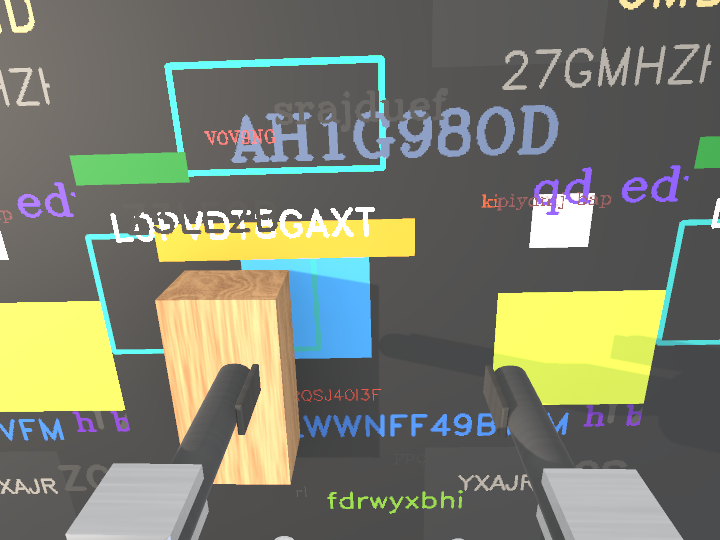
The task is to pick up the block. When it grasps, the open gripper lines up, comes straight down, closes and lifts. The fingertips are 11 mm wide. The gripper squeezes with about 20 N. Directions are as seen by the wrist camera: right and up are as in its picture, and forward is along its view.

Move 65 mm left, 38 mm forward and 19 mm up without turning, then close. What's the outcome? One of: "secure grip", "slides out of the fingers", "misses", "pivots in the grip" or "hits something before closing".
secure grip

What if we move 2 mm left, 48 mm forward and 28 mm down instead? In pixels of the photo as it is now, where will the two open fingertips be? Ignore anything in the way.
(277, 416) and (453, 417)

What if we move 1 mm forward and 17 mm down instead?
(260, 424) and (483, 427)

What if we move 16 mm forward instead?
(268, 367) and (473, 369)

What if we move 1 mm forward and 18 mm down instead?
(260, 425) and (483, 427)

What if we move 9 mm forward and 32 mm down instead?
(265, 456) and (477, 458)

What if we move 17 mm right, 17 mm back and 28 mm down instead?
(301, 474) and (550, 477)

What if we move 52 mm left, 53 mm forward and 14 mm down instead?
(170, 382) and (342, 384)

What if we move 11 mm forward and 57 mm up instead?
(265, 219) and (476, 219)
